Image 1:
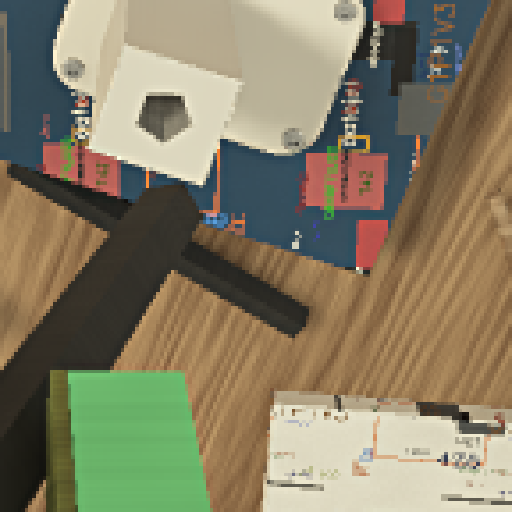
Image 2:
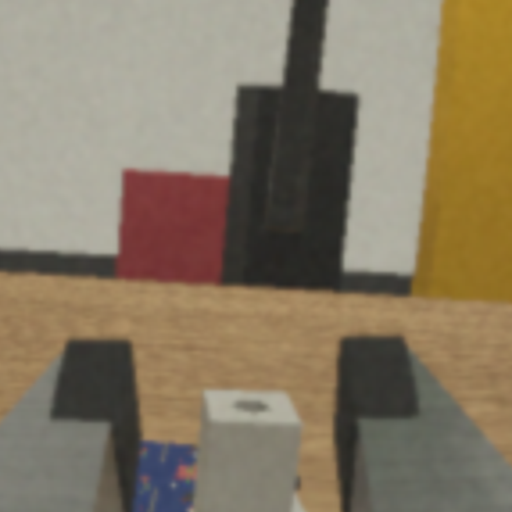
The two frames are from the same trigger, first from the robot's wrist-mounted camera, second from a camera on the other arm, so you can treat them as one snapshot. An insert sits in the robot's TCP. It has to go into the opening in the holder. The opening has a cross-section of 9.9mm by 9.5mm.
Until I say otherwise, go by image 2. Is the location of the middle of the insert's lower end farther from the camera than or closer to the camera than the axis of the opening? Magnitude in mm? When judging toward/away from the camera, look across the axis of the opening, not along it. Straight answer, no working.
1.0 mm farther
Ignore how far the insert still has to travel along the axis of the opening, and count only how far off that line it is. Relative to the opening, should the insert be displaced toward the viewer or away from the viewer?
Toward the viewer
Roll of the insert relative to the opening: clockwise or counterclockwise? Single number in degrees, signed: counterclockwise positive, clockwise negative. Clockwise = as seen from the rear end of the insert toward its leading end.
15
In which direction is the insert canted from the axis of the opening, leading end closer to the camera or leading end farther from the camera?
closer
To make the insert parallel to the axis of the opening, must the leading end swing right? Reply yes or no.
yes
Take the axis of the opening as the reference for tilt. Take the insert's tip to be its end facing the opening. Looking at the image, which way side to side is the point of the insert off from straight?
Left
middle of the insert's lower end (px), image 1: (170, 211)
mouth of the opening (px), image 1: (164, 117)
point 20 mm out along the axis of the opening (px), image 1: (164, 164)
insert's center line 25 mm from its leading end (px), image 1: (130, 269)
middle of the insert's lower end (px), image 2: (282, 229)
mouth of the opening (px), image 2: (250, 405)
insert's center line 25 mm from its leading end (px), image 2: (294, 125)
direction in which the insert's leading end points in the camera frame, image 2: [-0.13, 0.99, -0.05]
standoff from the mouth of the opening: 43.7 mm
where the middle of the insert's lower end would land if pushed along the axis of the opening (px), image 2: (265, 405)
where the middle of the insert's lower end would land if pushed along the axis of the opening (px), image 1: (168, 99)
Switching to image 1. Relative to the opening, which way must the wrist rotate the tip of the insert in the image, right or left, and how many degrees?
Left, 12 degrees
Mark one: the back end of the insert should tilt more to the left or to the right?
right
